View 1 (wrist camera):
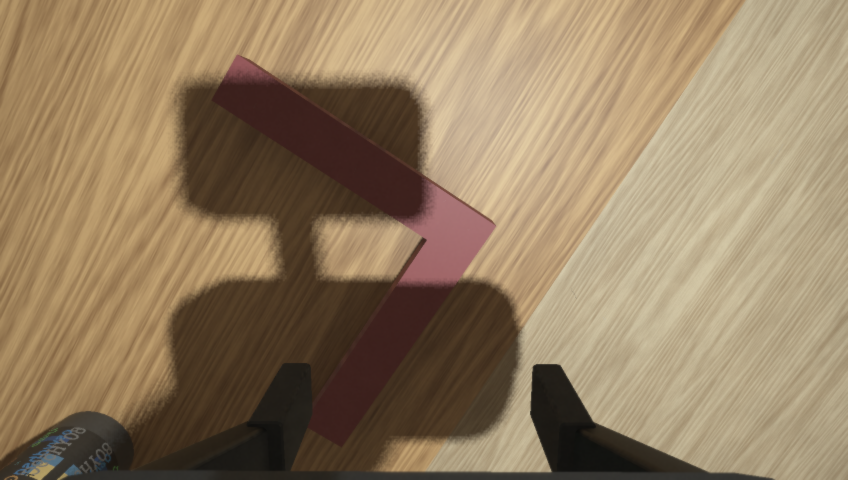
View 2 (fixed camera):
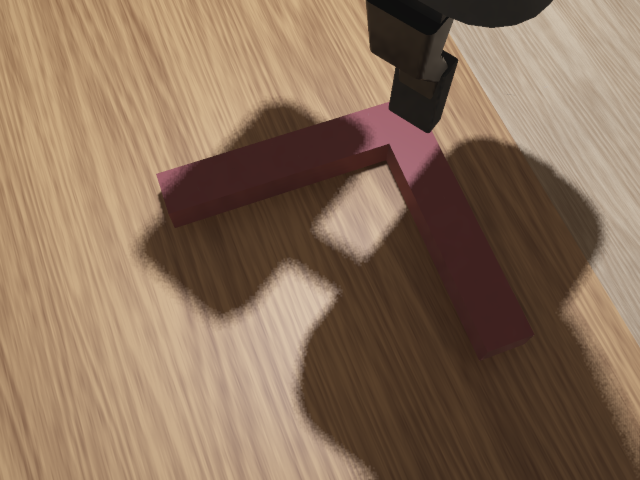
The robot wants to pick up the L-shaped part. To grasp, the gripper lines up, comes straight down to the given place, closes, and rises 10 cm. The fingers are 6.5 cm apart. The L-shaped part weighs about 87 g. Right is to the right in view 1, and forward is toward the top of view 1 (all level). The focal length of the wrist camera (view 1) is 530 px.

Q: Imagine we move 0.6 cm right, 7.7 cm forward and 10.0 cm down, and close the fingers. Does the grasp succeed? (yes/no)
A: no
